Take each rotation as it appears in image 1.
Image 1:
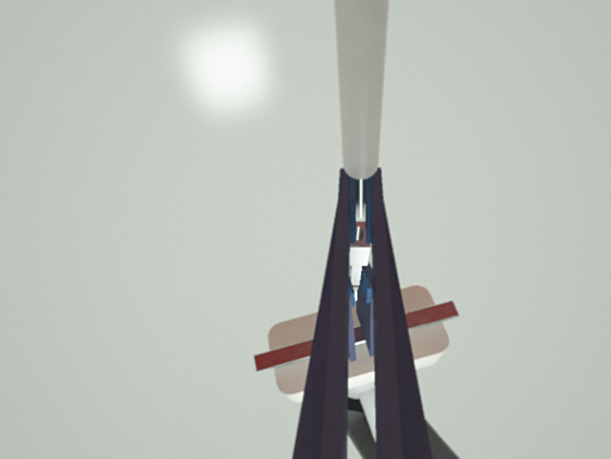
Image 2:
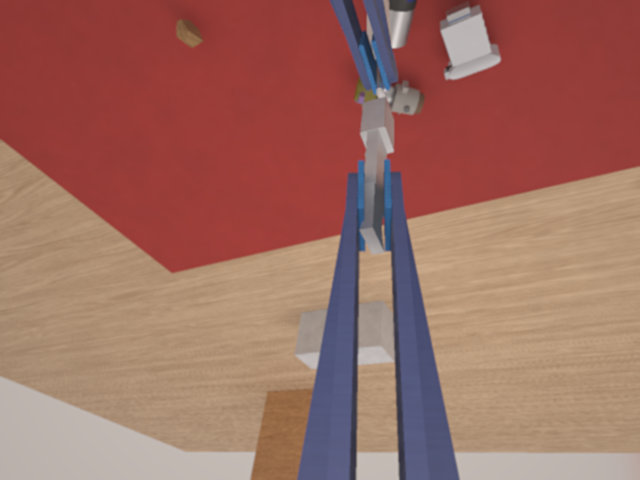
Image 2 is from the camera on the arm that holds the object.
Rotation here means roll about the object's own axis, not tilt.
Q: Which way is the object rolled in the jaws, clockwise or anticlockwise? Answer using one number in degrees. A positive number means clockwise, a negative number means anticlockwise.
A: 16

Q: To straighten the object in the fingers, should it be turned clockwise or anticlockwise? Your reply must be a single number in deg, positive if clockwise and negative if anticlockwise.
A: -16
